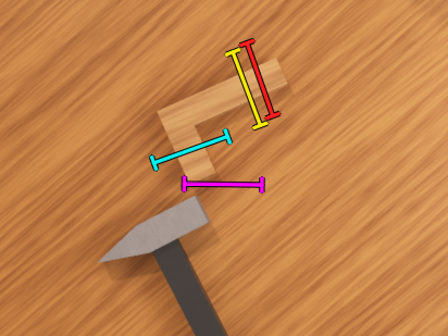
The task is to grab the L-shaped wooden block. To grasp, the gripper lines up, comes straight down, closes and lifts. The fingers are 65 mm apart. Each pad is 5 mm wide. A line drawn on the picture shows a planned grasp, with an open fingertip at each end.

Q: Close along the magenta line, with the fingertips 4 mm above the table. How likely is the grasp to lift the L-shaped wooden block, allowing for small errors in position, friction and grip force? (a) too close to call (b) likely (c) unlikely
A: c
